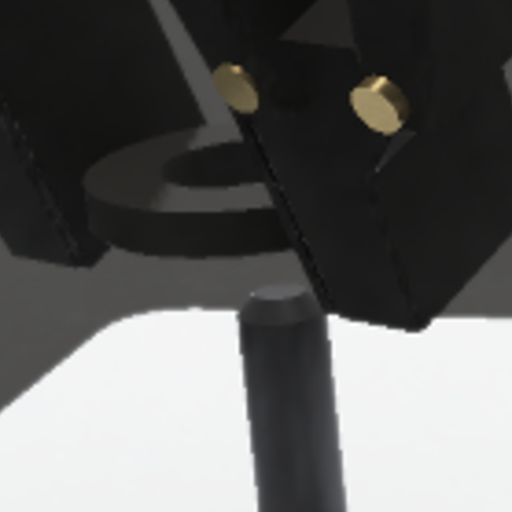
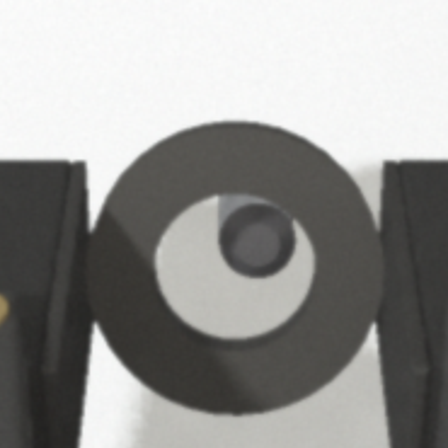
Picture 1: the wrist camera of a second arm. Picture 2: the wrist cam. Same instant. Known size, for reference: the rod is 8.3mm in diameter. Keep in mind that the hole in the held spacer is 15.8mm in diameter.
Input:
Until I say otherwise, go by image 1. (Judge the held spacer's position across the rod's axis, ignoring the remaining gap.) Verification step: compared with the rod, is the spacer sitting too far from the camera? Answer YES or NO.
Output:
YES

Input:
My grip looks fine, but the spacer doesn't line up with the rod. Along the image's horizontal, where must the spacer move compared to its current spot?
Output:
To the right of it.

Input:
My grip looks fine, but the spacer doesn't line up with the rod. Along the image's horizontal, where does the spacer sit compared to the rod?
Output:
To the left of it.
